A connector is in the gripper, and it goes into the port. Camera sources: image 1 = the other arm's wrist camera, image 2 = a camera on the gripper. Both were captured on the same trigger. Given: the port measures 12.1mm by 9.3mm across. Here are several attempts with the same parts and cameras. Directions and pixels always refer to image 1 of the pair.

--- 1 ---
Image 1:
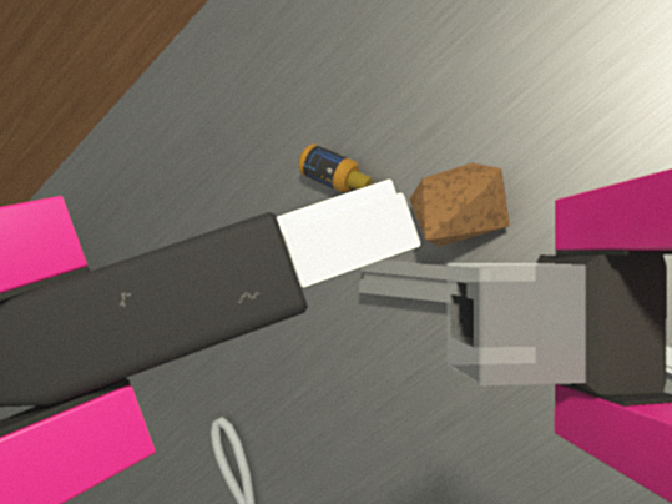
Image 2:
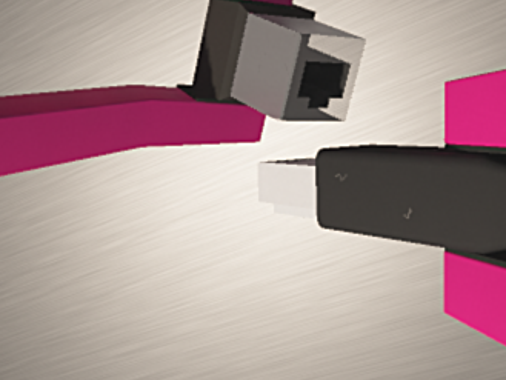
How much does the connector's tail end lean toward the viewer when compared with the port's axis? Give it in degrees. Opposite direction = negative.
0
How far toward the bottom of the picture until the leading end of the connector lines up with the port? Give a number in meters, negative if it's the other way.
+0.013
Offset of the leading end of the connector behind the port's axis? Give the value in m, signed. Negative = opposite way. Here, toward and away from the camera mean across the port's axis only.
-0.018
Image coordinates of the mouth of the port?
[461, 319]
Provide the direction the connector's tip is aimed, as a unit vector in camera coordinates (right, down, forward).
[0.93, -0.33, 0.17]
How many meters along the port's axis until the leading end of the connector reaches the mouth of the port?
0.013 m

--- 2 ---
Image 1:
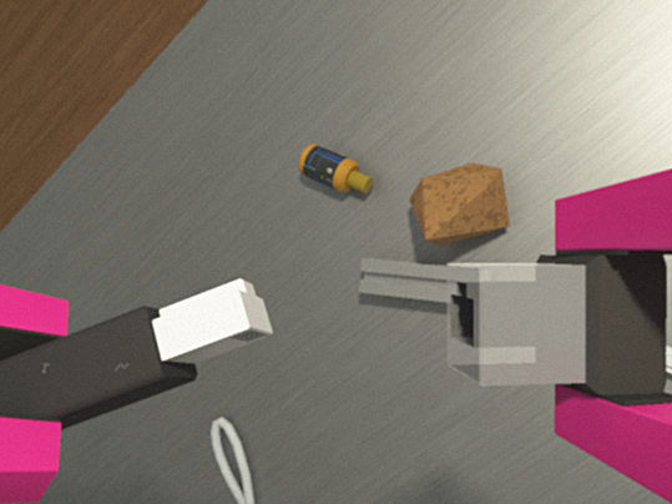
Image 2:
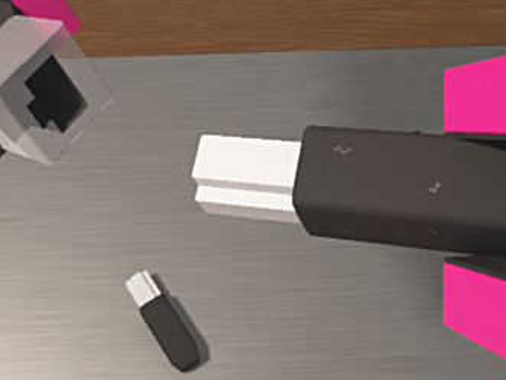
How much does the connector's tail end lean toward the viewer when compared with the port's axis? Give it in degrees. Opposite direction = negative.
-17
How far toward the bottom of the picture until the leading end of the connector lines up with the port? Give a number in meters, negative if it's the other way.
+0.002
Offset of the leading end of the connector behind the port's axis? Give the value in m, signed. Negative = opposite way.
+0.009
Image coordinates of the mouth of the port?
[461, 319]
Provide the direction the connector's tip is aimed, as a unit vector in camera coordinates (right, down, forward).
[0.93, -0.35, -0.10]
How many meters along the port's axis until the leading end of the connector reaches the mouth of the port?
0.032 m

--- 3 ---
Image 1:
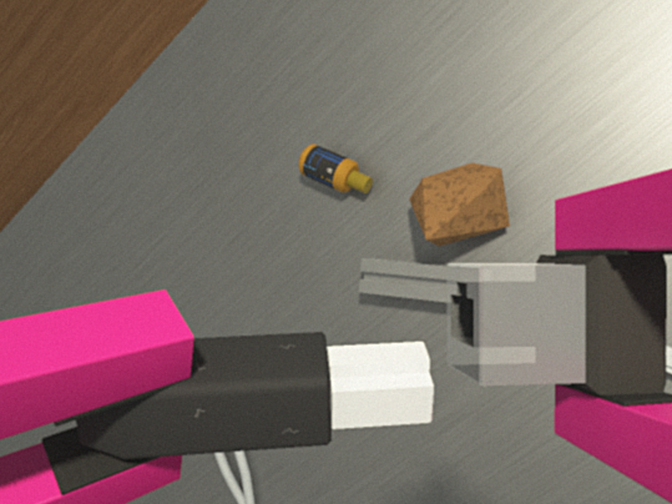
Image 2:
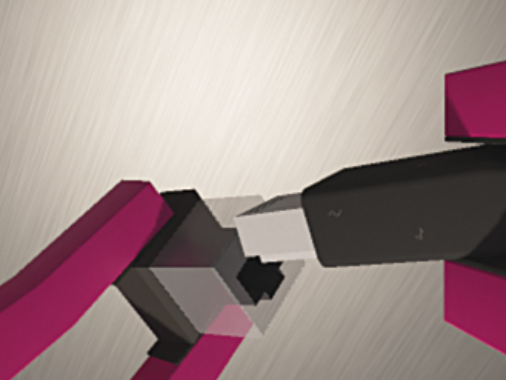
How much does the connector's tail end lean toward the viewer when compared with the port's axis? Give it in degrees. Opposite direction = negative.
-3
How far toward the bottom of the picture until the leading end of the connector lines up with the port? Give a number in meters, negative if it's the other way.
-0.009
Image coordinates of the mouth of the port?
[461, 319]
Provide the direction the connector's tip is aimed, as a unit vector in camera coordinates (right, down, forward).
[0.99, -0.04, 0.11]
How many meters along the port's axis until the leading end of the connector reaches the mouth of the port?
0.006 m

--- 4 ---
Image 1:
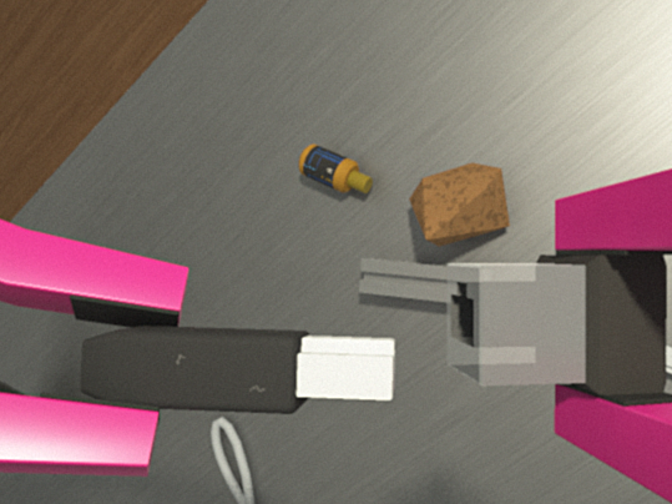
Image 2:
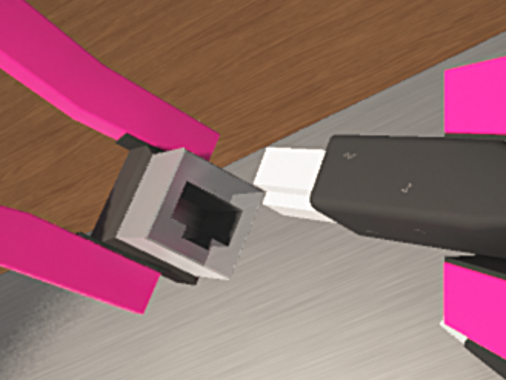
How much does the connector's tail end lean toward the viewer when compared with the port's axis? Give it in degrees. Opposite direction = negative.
-13
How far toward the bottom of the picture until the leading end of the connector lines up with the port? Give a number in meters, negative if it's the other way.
-0.008
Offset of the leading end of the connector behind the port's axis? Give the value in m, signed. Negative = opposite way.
+0.008
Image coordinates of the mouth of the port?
[461, 319]
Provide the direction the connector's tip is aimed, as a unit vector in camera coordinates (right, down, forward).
[1.00, 0.02, -0.08]
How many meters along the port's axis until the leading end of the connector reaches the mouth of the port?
0.009 m

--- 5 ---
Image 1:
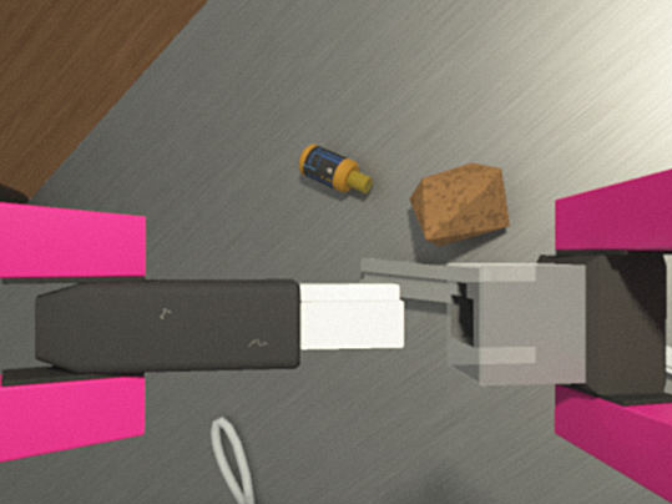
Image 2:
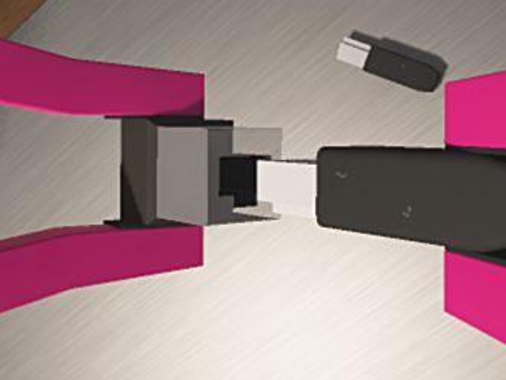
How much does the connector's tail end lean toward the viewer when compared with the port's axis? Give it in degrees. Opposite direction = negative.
0
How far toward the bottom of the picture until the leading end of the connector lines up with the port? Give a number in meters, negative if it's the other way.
0.000
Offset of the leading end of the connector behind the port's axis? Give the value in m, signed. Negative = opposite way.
0.000
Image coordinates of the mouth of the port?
[461, 319]
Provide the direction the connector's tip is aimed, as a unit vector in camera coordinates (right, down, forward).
[0.99, 0.00, 0.16]
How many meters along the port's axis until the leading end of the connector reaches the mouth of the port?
0.010 m

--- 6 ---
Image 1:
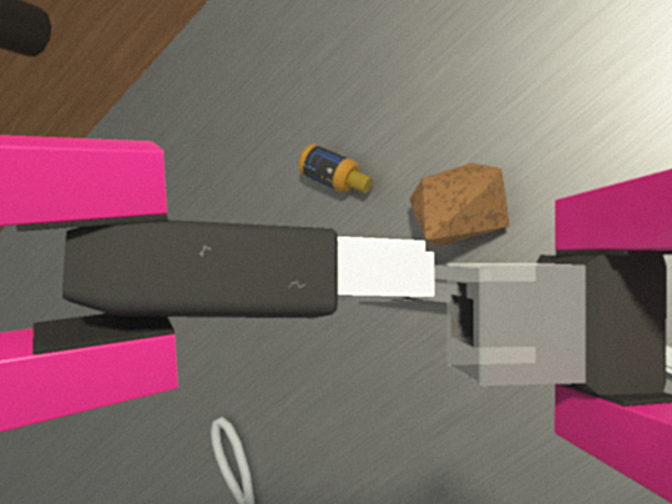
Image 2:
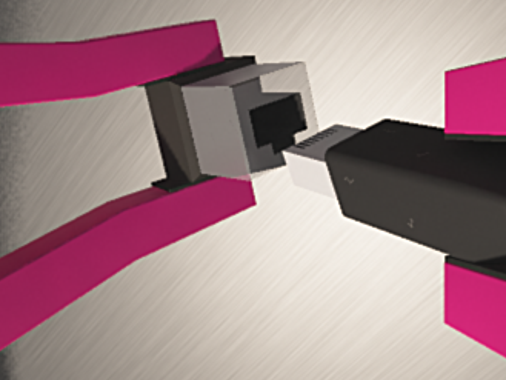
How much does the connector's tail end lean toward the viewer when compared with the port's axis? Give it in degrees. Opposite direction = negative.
+9
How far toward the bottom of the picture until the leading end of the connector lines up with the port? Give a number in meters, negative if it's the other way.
+0.006
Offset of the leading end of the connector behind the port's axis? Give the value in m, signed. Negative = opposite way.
+0.001
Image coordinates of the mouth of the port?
[461, 319]
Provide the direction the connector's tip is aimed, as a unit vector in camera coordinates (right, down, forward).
[0.95, 0.04, 0.30]
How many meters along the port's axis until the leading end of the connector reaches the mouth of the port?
0.006 m
